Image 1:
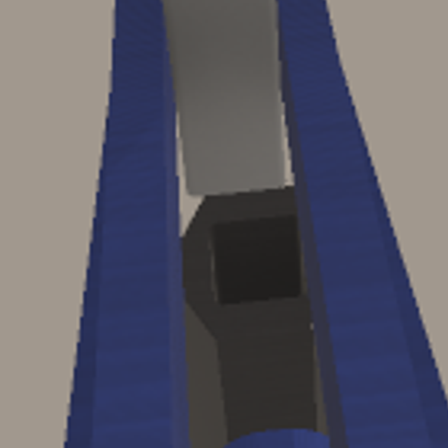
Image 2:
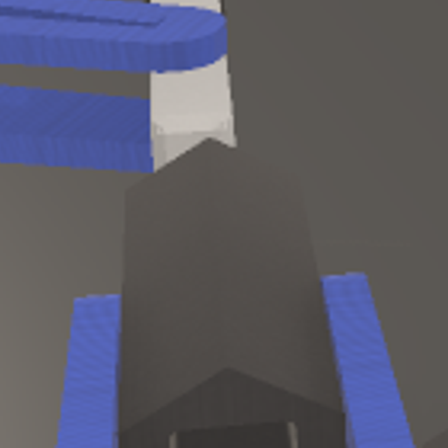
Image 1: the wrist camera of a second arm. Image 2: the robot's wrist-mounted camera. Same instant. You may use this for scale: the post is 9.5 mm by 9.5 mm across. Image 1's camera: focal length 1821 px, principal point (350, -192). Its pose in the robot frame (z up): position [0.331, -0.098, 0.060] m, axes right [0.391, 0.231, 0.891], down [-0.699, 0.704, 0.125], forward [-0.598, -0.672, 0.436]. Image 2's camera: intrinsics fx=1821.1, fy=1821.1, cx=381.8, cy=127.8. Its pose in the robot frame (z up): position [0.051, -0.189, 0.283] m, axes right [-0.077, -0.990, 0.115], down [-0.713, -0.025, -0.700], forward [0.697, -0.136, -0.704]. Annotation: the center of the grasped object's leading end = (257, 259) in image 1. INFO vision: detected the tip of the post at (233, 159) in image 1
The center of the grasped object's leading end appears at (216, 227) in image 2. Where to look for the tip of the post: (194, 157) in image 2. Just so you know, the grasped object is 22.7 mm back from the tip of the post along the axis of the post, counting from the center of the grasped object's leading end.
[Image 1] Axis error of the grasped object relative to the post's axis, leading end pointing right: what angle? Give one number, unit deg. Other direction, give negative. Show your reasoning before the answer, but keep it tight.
Leading end at (257, 259)
30 mm back along its center line: (267, 387)
If it were straight, that would be at (267, 387)
The difference has a component of 0.0 px left
At about 8.39 px/mm, that's 0.0 / 8.39 = 0.0 mm
Its tail end leans asin(0.0 / 30) = 0° that way
Final answer: 0

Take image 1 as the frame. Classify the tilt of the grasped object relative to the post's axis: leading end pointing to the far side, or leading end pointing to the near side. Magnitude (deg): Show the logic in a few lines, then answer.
Leading end at (257, 259)
30 mm back along its center line: (267, 387)
If it were straight, that would be at (267, 387)
The difference has a component of 0.0 px to the near side
At about 7.87 px/mm, that's 0.0 / 7.87 = 0.0 mm
Its tail end leans asin(0.0 / 30) = 0° that way
Final answer: 0 degrees

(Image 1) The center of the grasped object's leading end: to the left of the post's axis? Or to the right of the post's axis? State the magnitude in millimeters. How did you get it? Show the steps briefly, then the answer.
Leading end at (257, 259), post at (233, 159)
Gap along the axis ≈ 22.7 mm
Pushed straight on, it lands at (248, 141)
Its miss has a component of 15.8 px right
Scale that way ≈ 10.21 px/mm
Offset = 15.8 / 10.21 = 1.5 mm
Final answer: right, 1.5 mm

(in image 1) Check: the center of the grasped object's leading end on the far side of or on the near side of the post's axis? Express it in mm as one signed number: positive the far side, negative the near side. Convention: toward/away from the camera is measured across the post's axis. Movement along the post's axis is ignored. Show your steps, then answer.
Image 1: leading end at (257, 259), post at (233, 159)
Image 2: leading end at (216, 227), post at (194, 157)
Let g be the gap along the axis, d the offset away from image 1's camera, and s the offset to the right in image 1
s ≈ 1.5 mm
In image 1 it looks 10.8 mm out along the axis: 0.54 g - 0.84 d + 0.01 s = 10.8
In image 2 it looks 1.8 mm across the axis (right is positive): 1.0 d - 0.03 s = 1.8
Solving: g = 22.8 mm, d = 1.8 mm
Final answer: 1.8
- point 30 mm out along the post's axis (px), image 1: (247, 309)
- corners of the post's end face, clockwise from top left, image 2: (157, 128), (226, 123), (230, 186), (162, 191)
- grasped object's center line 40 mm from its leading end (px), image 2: (232, 430)
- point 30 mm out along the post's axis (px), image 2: (201, 273)
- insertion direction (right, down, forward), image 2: [-0.12, -0.37, 0.92]
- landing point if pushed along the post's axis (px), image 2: (209, 143)

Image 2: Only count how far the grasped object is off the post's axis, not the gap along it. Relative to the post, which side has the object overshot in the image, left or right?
Right

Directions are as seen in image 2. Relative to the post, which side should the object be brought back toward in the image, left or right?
Left

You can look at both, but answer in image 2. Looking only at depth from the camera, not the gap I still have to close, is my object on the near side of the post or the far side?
It's on the near side.

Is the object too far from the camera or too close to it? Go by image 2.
Too close to the camera, by 1.6 mm.
